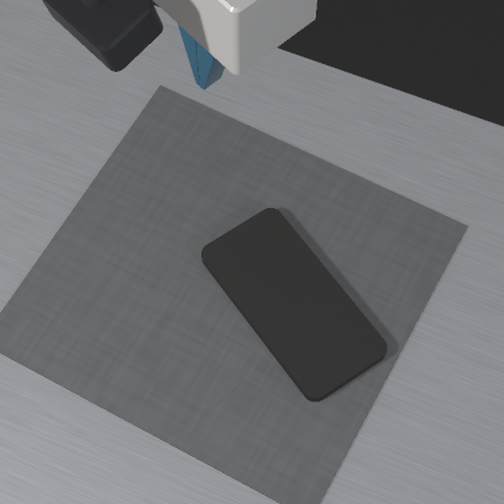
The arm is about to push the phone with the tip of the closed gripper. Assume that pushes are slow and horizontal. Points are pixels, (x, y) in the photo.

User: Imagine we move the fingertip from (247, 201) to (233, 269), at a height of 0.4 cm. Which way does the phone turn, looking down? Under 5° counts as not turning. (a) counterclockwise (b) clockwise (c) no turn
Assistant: a
